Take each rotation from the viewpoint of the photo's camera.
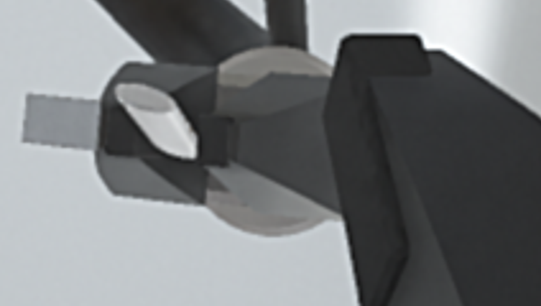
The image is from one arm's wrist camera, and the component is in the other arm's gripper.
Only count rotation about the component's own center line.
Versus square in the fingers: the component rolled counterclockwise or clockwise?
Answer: clockwise
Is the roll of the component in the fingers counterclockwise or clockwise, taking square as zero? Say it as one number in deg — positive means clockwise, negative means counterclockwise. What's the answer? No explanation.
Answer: +13
